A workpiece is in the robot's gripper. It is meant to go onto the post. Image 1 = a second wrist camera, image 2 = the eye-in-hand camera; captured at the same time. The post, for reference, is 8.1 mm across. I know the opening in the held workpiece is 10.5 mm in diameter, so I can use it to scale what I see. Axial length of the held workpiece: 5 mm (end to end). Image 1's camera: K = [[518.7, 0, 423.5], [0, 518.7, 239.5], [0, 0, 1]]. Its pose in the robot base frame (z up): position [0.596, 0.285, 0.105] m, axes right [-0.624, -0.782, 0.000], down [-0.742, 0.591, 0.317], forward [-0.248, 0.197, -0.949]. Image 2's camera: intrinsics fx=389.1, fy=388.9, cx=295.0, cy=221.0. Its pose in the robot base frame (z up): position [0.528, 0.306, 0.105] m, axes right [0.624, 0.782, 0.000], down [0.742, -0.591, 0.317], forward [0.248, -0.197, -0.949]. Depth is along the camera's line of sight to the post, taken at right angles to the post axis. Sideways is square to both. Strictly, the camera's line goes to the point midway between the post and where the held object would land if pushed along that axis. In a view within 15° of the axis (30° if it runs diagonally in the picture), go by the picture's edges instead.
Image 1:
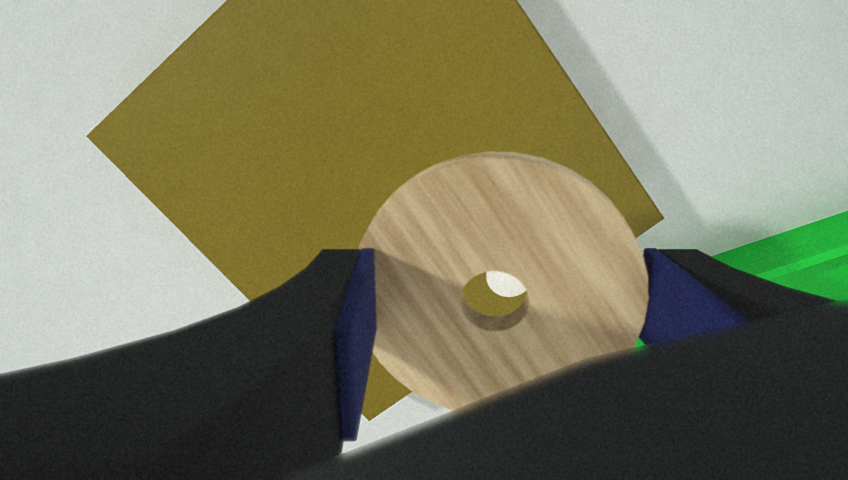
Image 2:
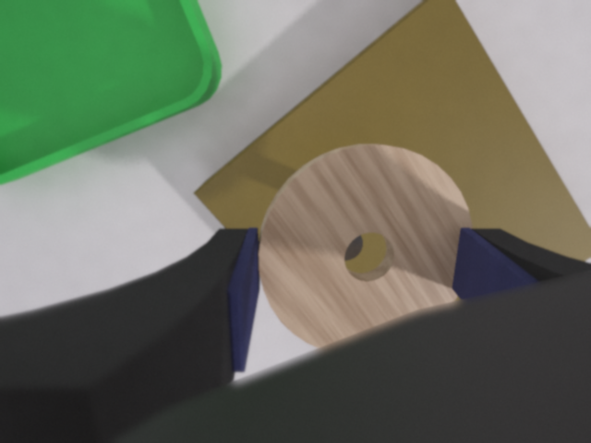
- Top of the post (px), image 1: [510, 275]
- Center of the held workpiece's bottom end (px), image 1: [494, 288]
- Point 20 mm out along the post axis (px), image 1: [533, 332]
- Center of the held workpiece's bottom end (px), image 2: [362, 250]
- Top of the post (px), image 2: [345, 244]
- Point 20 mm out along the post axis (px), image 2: [358, 286]
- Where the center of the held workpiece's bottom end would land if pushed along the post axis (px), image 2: [359, 242]
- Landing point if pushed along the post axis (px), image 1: [491, 277]
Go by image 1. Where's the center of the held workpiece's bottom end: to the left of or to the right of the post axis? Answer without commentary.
Left
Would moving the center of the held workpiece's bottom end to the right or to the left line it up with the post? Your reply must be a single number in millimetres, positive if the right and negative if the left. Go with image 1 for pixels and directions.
3
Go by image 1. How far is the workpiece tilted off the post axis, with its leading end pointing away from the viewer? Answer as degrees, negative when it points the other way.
-1.2
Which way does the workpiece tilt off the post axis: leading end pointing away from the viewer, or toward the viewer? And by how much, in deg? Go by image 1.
Toward, 1.2°
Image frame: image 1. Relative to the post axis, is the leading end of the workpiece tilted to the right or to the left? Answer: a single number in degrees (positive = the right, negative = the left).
8.6
